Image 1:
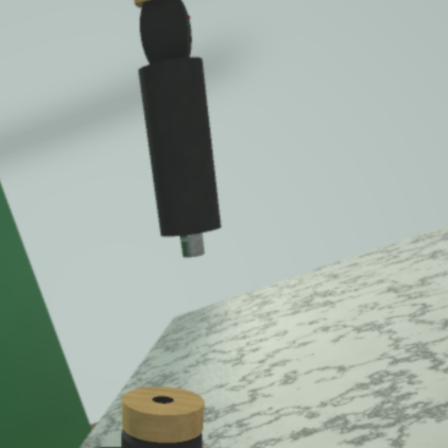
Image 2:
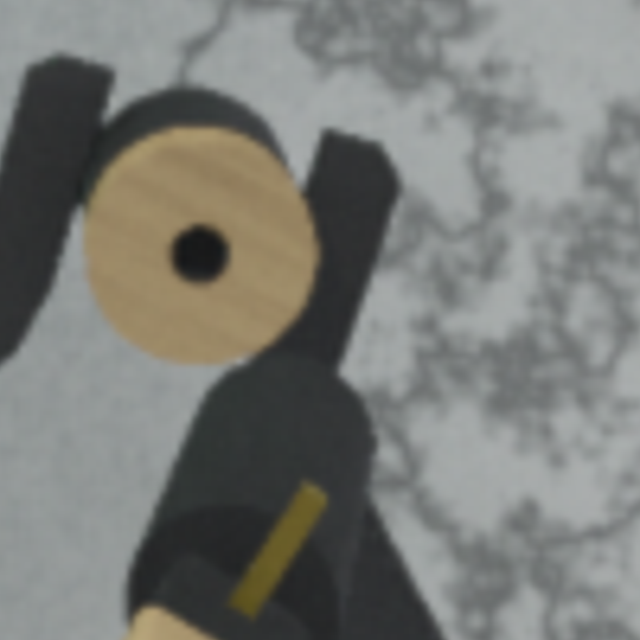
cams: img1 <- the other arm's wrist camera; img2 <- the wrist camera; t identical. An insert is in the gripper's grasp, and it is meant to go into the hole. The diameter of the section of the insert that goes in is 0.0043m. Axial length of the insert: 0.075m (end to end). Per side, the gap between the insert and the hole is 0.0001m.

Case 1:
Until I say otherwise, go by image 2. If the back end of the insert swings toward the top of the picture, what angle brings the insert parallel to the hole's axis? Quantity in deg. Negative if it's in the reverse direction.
0
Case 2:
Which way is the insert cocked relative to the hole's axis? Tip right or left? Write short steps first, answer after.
Tip at [290, 421]
30 mm back along its center line: [240, 579]
If it were straight, that would be at [335, 582]
The difference has a component of 94.9 px left
At about 18.45 px/mm, that's 94.9 / 18.45 = 5.1 mm
Its back end leans asin(5.1 / 30) = 10° that way, so its tip points right
Final answer: right
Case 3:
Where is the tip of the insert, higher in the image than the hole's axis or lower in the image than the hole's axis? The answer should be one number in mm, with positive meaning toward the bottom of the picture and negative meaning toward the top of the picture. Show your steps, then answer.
Tip at [290, 421], hole at [200, 254]
Gap along the axis ≈ 30.2 mm
Pushed straight in, it lands at [256, 301]
Its miss has a component of 45.9 px toward the bottom of the picture
Scale that way ≈ 13.15 px/mm
Offset = 45.9 / 13.15 = 3.5 mm
Final answer: 3.5
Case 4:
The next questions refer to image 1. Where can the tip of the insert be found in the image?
[193, 255]
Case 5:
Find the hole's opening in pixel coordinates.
[163, 399]
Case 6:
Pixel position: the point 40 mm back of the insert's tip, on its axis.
[165, 32]
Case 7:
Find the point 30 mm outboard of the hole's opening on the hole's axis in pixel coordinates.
[167, 254]
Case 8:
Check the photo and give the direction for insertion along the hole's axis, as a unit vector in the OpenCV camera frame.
[-0.02, 0.98, 0.20]
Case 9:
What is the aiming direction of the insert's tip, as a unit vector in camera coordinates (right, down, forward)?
[0.15, 0.96, 0.23]
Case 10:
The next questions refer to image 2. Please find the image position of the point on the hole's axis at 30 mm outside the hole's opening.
[225, 366]
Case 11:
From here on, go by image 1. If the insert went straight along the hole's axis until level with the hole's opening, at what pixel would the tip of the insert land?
[187, 404]
